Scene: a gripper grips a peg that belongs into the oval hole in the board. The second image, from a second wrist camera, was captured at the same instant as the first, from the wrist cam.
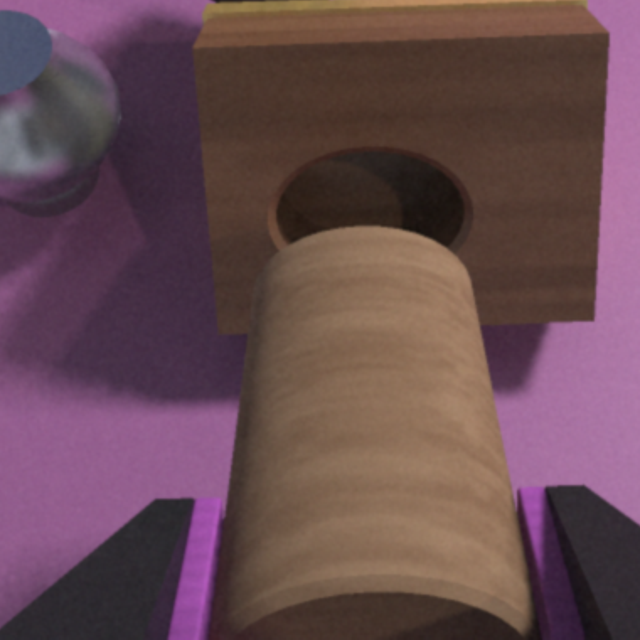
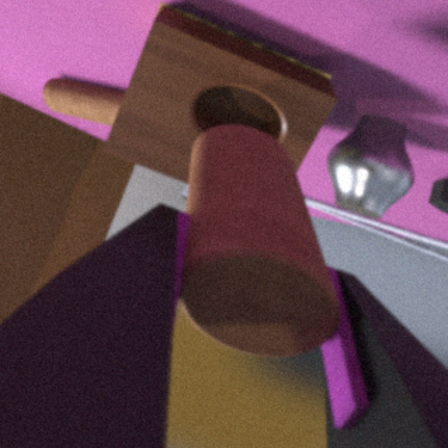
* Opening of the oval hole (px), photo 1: (370, 218)
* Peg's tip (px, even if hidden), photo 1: (362, 290)
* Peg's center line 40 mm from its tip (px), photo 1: (371, 558)
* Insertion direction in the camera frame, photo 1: [-0.01, -0.39, 0.92]
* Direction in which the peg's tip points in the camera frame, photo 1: [-0.01, -0.47, 0.88]
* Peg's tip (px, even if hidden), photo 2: (243, 161)
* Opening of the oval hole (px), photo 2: (238, 120)
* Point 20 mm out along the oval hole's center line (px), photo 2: (237, 157)
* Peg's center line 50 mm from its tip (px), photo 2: (260, 304)
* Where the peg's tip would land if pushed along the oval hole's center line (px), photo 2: (243, 122)
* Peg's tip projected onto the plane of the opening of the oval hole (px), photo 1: (359, 218)

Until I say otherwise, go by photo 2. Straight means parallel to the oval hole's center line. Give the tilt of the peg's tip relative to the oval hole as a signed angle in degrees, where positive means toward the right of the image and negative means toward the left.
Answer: -2°

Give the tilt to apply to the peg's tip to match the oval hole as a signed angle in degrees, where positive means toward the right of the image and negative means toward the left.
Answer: +2°

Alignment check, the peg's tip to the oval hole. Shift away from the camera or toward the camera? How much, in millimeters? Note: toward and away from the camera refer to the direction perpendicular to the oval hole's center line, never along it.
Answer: Toward, 1 mm

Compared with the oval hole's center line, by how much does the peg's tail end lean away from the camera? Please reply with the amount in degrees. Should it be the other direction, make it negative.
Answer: -5

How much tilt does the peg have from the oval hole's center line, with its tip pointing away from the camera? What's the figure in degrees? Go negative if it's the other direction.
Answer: 5

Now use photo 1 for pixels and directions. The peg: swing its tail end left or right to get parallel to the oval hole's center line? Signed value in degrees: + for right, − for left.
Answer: 0

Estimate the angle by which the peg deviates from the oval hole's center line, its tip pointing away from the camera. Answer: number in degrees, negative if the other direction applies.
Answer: -5

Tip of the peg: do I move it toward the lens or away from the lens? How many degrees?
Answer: Away from the lens, 5°
